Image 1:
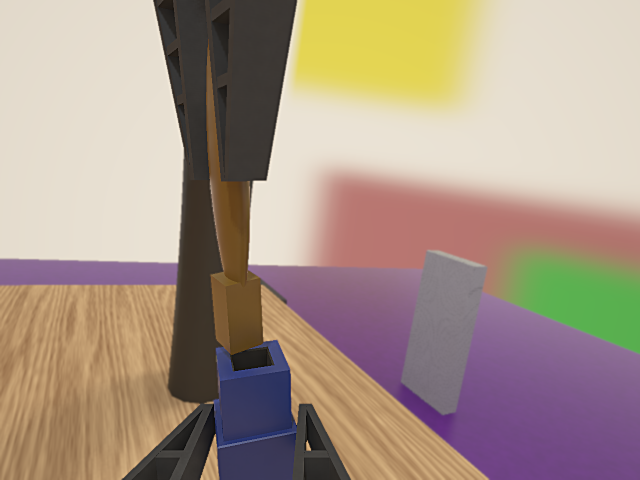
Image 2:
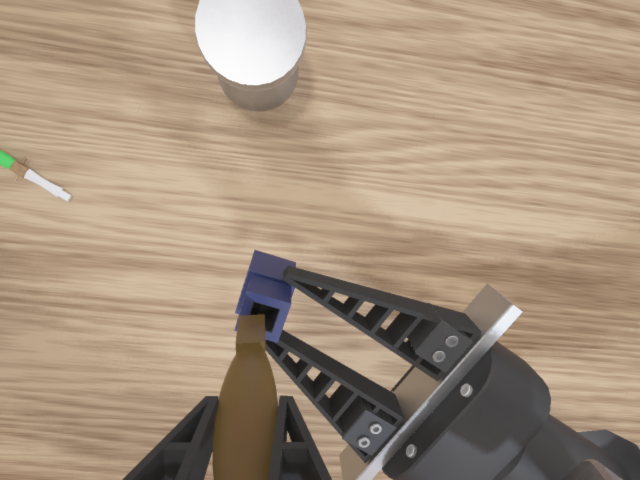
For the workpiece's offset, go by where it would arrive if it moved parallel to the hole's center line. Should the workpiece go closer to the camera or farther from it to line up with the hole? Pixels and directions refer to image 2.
Closer
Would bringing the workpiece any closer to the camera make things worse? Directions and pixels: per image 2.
No
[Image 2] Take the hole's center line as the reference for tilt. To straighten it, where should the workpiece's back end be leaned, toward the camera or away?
It should be leaned toward the camera.
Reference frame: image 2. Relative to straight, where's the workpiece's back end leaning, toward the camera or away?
It's leaning away from the camera.
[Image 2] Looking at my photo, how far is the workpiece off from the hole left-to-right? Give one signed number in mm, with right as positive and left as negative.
-3.0 mm
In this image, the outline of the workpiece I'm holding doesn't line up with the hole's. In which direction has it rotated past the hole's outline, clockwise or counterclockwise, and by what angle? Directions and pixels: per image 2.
Counterclockwise, 19°.
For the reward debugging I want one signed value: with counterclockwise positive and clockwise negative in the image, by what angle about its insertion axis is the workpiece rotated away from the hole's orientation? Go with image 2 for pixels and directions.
19°
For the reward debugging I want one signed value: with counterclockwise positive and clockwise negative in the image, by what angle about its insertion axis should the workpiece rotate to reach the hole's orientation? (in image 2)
-19°
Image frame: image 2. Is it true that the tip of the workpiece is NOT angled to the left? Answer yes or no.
no
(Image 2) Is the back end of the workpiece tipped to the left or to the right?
right
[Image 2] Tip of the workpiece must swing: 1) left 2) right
2
